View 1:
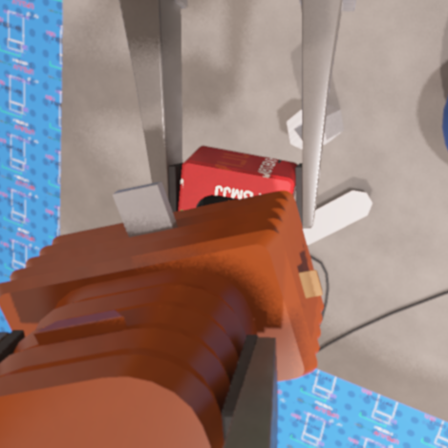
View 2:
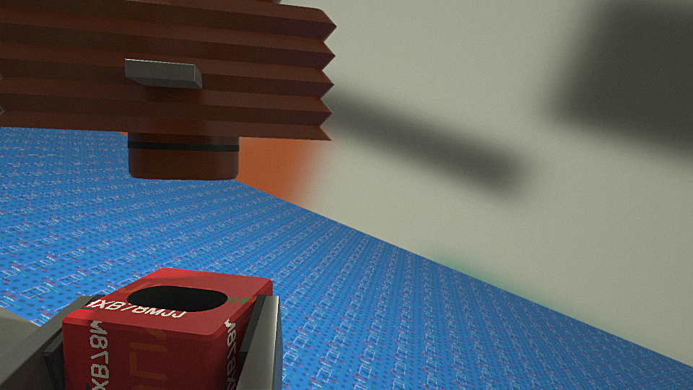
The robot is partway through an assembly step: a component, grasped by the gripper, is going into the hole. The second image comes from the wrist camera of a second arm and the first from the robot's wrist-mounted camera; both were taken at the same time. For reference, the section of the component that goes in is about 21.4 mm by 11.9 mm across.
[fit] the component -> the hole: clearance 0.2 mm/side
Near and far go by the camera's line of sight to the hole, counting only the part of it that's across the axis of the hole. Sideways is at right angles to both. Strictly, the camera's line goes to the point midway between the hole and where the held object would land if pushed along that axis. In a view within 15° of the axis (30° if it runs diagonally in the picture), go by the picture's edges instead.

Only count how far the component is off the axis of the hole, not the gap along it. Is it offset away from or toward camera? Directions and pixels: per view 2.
Toward
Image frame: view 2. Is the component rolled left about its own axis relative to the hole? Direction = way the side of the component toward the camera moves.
no
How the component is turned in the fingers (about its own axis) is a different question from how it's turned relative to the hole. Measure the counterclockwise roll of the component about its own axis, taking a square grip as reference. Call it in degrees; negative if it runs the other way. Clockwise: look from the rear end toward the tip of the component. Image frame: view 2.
+13
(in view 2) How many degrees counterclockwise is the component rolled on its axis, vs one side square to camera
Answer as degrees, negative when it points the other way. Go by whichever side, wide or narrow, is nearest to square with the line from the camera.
-7
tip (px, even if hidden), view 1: [200, 258]
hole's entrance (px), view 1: [232, 217]
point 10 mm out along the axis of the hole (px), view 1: [224, 231]
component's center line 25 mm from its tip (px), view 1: [167, 316]
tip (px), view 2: [185, 177]
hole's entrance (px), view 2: [178, 297]
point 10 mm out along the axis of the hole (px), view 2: [177, 252]
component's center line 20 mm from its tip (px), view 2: [185, 78]
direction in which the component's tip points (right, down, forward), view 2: [-0.04, 0.99, 0.13]
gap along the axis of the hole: 26.4 mm
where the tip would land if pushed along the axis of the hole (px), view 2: [186, 298]
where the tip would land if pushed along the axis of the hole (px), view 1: [225, 216]
